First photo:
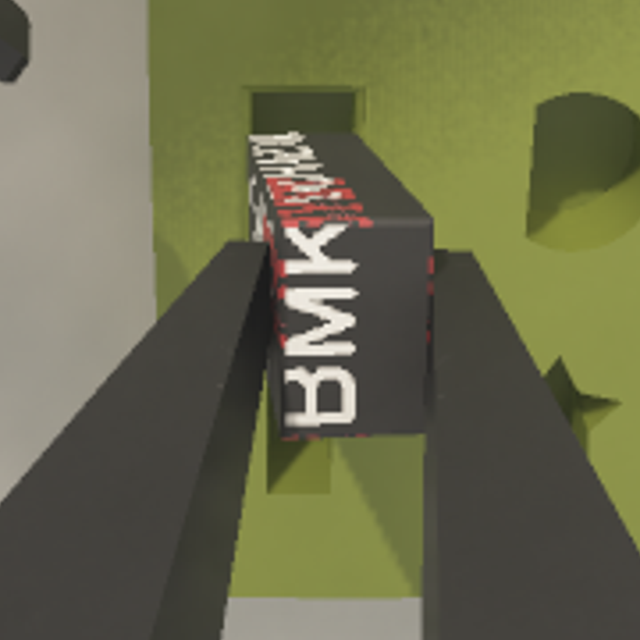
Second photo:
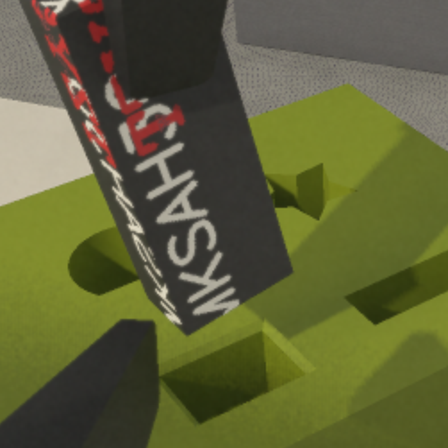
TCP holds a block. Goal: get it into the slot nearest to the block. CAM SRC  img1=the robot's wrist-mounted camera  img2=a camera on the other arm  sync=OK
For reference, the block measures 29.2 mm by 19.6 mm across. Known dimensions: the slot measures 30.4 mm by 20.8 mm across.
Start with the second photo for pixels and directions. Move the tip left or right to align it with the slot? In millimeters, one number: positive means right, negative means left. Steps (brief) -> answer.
Tip at (220, 287), slot at (231, 369)
Gap along the axis ≈ 25.7 mm
Pushed straight in, it lands at (230, 369)
Its miss has a component of 1.0 px left
Scale that way ≈ 4.03 px/mm
Offset = 1.0 / 4.03 = 0.2 mm
Answer: 0.2
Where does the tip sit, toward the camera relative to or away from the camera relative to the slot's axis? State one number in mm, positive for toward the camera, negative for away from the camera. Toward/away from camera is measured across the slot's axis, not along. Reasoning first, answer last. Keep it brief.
The second photo: tip at (220, 287), slot at (231, 369)
The first photo: tip at (301, 212), slot at (301, 168)
Let g be the gap along the axis, d the offset away from the second photo's camera, and s the offset to the right in the second photo
s ≈ -0.3 mm
In the second photo it looks 19.0 mm out along the axis: 0.74 g + 0.67 d = 19.0
In the first photo it looks 0.0 mm across the axis (right is positive): 0.9 d - 0.43 s = 0.0
Solving: g = 25.8 mm, d = -0.1 mm
Answer: 0.1
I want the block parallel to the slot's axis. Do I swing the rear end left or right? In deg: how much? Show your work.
Tip at (220, 287)
30 mm back along its center line: (181, 178)
If it were straight, that would be at (207, 175)
The difference has a component of 26.4 px left
At about 4.74 px/mm, that's 26.4 / 4.74 = 5.6 mm
Its rear end leans asin(5.6 / 30) = 11° that way, so its tip points right
Answer: right, 11°
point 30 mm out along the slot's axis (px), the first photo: (301, 222)
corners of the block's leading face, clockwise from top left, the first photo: (251, 137), (352, 136), (350, 285), (252, 287)
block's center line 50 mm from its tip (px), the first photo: (333, 282)
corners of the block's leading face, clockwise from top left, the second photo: (152, 300), (250, 242), (290, 274), (188, 335)
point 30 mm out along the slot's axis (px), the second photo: (220, 272)
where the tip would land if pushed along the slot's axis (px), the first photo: (302, 166)
